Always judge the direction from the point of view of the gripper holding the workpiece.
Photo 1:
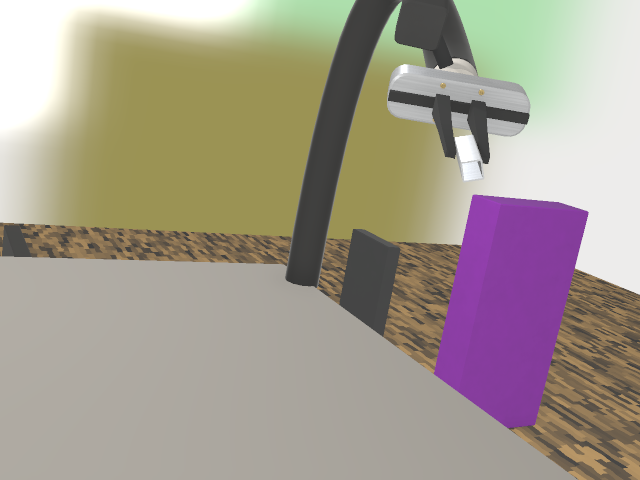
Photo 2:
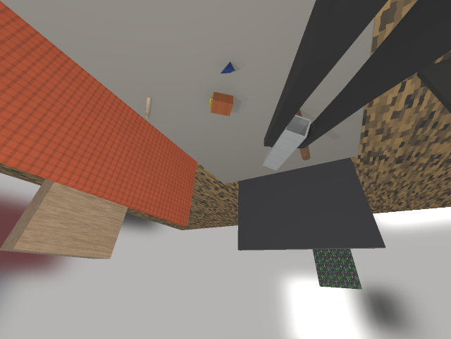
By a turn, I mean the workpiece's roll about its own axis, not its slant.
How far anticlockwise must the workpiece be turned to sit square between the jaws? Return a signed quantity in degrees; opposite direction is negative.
20

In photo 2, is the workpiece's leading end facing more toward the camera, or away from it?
Away

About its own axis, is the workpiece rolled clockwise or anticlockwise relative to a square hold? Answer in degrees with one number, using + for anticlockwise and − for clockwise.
-20
